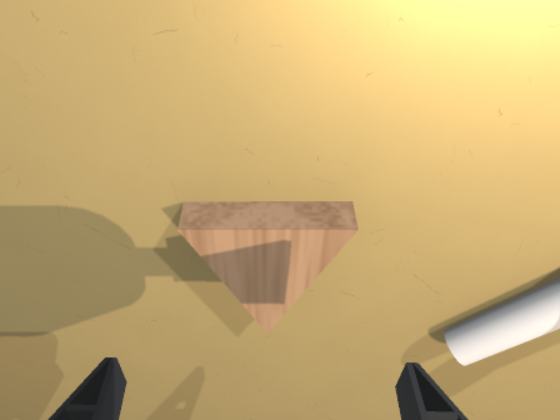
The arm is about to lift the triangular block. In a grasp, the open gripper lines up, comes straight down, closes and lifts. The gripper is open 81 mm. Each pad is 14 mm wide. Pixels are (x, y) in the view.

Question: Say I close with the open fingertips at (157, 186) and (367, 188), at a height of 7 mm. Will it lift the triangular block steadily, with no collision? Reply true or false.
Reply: false
